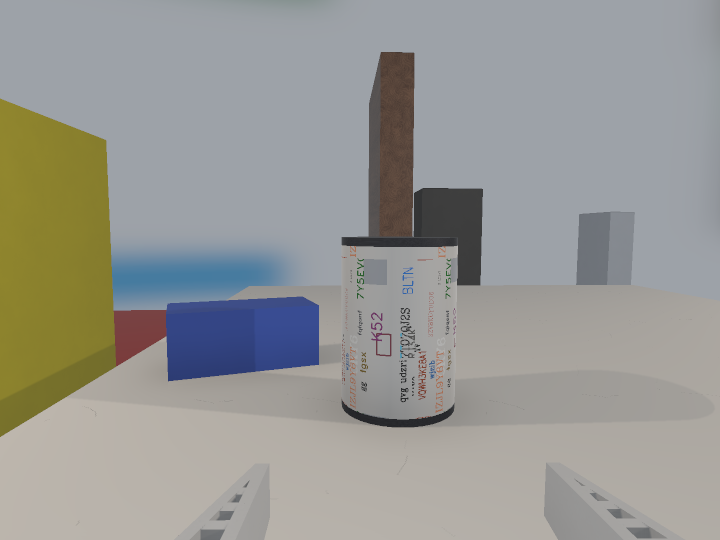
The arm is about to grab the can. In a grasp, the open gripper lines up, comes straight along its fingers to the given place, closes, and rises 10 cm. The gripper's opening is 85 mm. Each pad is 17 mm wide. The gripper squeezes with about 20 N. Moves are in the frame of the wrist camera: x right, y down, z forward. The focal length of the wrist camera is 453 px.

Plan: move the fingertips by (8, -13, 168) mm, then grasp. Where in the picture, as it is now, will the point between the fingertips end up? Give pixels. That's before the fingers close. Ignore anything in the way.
(394, 351)

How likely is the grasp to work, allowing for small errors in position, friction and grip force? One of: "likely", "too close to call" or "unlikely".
likely

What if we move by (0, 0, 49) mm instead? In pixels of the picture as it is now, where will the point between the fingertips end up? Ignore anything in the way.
(395, 432)

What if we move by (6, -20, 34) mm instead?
(414, 393)

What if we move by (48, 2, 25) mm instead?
(533, 459)
